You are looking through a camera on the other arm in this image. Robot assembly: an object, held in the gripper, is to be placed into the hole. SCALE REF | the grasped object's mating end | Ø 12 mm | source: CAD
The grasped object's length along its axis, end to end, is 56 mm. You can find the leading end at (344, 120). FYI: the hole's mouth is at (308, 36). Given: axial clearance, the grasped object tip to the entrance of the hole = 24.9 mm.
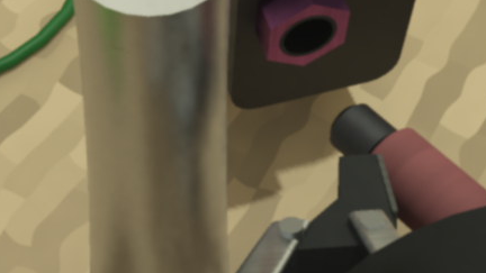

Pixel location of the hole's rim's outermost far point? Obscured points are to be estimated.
(314, 49)
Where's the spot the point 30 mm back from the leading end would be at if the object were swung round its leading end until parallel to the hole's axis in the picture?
(397, 234)
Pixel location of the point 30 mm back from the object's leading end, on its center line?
(442, 205)
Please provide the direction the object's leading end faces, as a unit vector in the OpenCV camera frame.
[-0.60, -0.56, 0.57]
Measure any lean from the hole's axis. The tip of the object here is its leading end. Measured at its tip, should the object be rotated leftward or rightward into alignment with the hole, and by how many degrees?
Rightward, 21°
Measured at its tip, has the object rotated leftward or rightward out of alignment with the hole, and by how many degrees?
Leftward, 21°
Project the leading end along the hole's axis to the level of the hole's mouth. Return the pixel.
(305, 37)
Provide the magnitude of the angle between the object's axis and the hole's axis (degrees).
21 degrees
